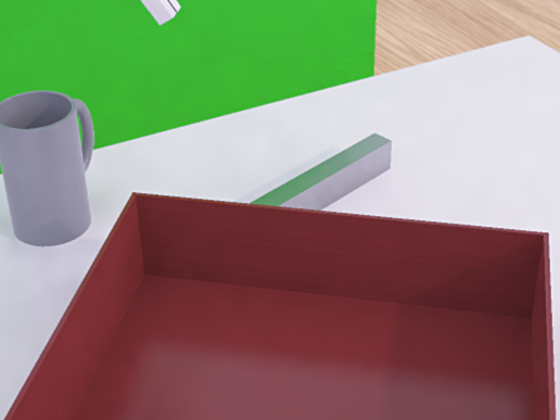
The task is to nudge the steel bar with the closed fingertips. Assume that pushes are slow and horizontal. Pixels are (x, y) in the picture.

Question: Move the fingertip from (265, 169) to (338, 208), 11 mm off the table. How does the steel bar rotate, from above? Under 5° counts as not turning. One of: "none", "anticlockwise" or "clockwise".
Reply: anticlockwise
